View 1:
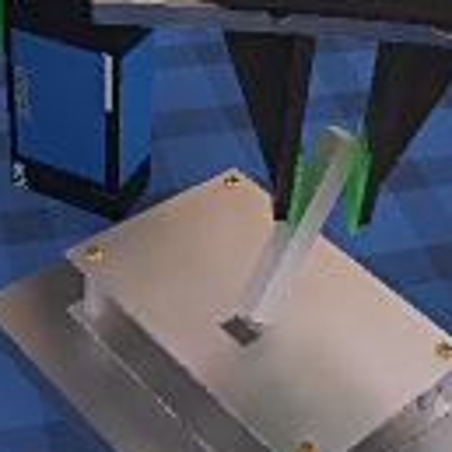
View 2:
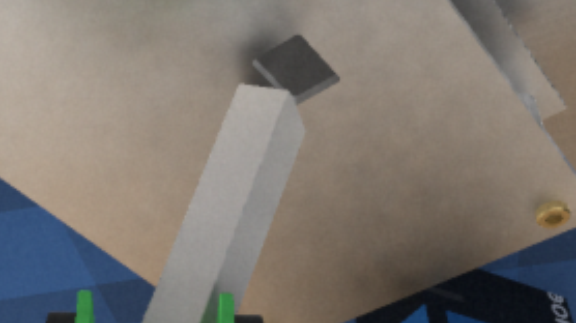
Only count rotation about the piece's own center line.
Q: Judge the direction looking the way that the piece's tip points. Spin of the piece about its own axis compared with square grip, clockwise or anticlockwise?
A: anticlockwise
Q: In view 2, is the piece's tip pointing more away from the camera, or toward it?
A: away
